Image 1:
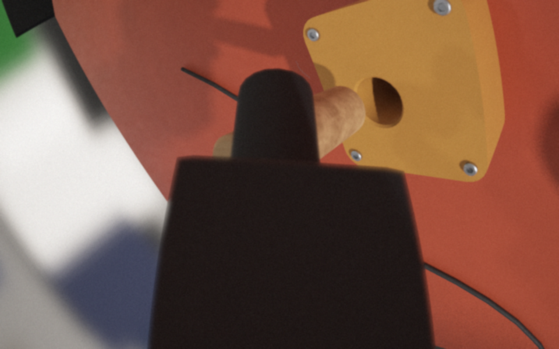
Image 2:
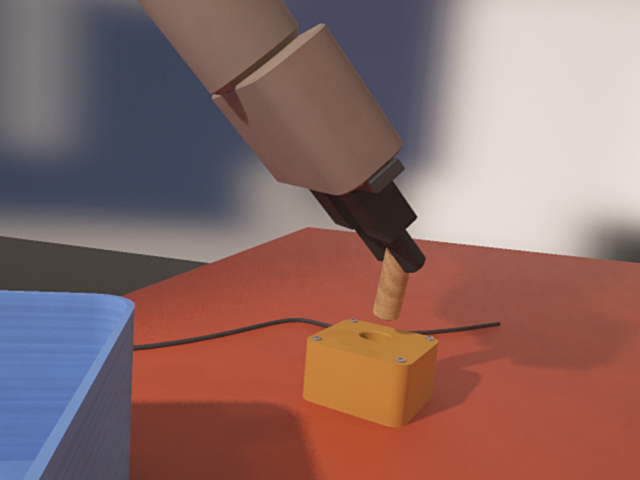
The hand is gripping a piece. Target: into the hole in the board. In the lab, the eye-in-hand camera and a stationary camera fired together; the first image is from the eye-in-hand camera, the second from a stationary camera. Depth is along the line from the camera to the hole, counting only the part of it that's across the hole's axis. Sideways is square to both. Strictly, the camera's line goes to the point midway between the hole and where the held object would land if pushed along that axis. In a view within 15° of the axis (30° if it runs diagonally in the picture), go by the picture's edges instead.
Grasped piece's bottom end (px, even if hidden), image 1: [343, 109]
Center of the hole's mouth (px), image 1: [377, 102]
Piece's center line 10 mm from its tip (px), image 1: [327, 119]
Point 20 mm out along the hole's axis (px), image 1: [342, 133]
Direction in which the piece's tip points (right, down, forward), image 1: [0.61, -0.42, 0.67]
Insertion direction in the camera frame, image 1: [0.68, -0.57, 0.46]
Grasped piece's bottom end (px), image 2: [386, 314]
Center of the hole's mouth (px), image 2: [375, 335]
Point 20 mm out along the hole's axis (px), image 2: [378, 300]
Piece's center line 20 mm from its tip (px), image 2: [393, 282]
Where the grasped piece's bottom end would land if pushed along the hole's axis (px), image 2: [383, 335]
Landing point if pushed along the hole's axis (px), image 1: [364, 93]
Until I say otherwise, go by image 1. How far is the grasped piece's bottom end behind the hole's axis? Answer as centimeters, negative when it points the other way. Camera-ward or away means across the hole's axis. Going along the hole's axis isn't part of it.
0.2
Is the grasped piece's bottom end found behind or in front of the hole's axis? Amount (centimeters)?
0.2 cm behind
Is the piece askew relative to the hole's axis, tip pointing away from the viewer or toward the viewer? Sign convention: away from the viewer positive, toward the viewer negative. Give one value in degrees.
15
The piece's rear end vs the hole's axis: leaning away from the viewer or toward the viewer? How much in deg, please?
15° toward
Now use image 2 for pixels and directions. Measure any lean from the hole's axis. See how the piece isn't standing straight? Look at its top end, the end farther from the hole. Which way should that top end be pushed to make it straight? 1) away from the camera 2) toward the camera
1
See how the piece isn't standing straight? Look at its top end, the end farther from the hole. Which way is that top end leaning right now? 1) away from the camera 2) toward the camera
2
